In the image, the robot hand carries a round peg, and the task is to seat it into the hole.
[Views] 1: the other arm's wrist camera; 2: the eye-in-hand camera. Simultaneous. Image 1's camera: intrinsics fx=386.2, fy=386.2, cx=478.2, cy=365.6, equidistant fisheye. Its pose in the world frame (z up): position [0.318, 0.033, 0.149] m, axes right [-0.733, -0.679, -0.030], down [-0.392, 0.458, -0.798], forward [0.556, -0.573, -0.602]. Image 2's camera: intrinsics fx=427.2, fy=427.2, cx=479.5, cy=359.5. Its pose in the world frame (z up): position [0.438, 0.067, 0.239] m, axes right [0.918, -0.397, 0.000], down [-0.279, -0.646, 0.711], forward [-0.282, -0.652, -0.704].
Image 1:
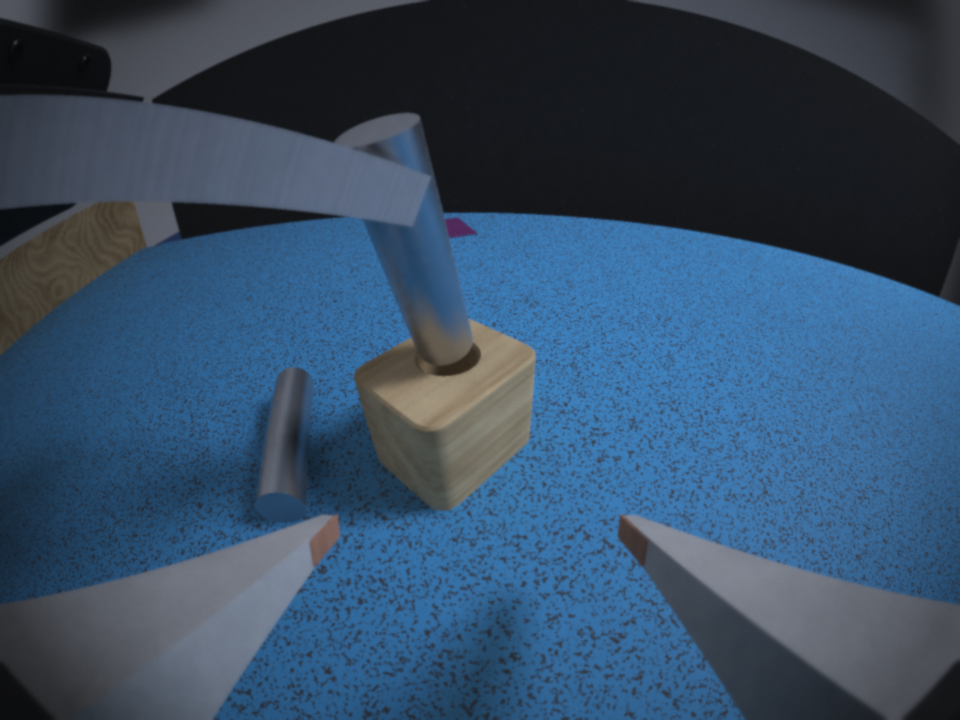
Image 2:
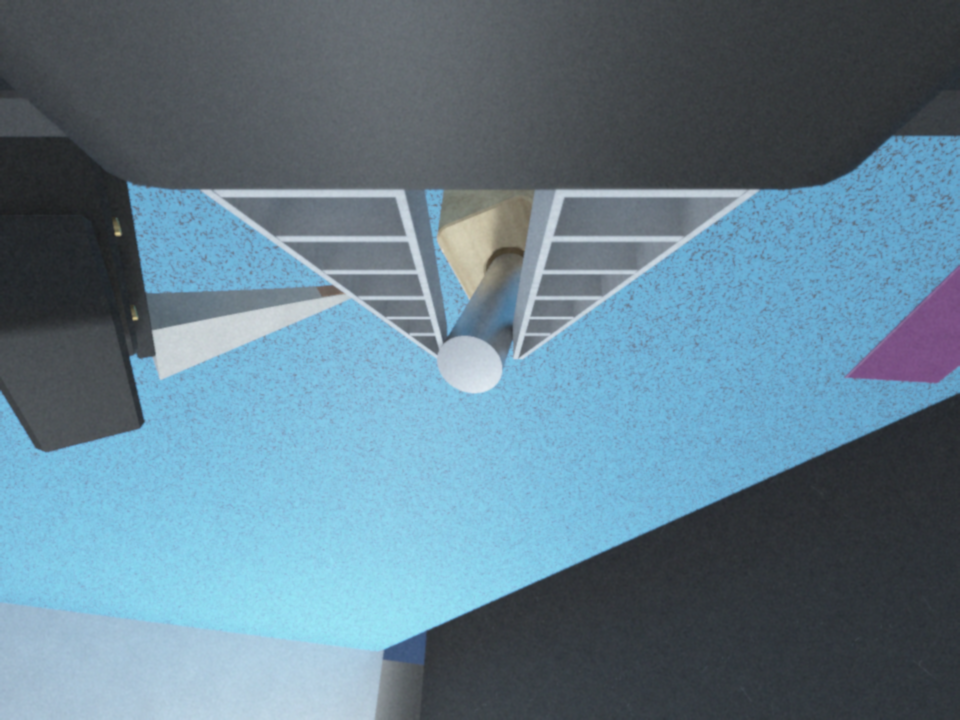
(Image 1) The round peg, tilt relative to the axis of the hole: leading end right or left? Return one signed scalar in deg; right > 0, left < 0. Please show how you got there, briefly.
Leading end at (444, 341)
50 mm back along its center line: (406, 225)
If it were straight, that would be at (432, 202)
The difference has a component of 26.4 px left
At about 3.55 px/mm, that's 26.4 / 3.55 = 7.4 mm
Its tail end leans asin(7.4 / 50) = 9° that way, so its leading end points right
Final answer: 9

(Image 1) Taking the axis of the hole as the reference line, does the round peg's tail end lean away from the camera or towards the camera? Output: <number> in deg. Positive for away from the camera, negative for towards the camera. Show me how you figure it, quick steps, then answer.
If it were straight, the round peg would be seen about 57° from end-on
It's seen about 41° from end-on
Its tail end leans 57 - 41 = 16° towards the camera, so its leading end points away from the camera
Final answer: -16
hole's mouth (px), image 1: (447, 355)
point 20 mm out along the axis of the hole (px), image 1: (443, 307)
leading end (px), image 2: (510, 275)
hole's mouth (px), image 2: (509, 269)
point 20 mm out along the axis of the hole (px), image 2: (511, 294)
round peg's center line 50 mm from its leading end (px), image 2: (488, 324)
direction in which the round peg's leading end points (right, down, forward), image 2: [0.22, -0.52, 0.83]
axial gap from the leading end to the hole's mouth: 5.9 mm
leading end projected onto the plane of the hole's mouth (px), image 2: (510, 268)
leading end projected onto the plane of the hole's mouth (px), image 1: (445, 355)
